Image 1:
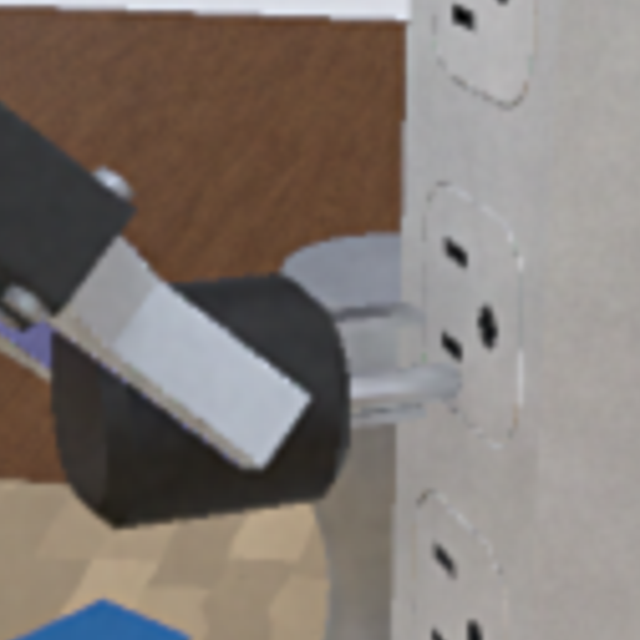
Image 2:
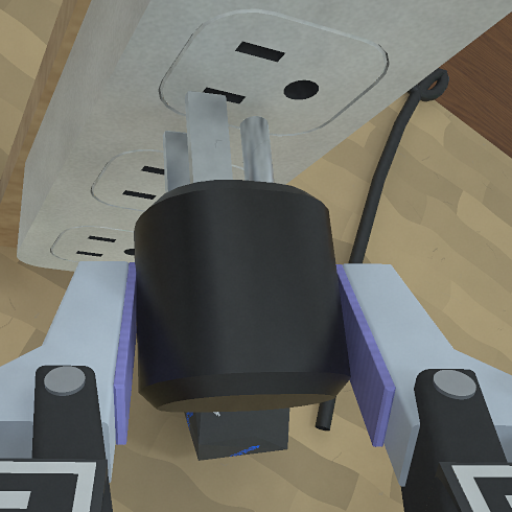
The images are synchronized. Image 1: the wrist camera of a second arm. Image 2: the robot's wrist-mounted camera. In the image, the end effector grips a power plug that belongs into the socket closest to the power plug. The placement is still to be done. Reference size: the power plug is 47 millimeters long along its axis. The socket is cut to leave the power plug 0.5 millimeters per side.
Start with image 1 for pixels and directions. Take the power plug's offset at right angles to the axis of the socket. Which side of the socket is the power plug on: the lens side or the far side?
the far side

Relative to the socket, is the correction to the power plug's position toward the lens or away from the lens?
Toward the lens

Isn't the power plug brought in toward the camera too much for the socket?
No

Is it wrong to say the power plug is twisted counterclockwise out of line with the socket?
No

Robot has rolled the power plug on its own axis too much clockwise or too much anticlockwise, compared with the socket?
anticlockwise

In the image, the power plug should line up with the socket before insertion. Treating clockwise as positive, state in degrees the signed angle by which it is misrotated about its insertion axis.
-5°

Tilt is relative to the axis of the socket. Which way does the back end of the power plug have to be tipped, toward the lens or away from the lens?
Away from the lens

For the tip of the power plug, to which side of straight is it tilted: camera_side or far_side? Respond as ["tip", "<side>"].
["tip", "far_side"]

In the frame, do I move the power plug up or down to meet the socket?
up

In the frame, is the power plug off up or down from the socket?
down
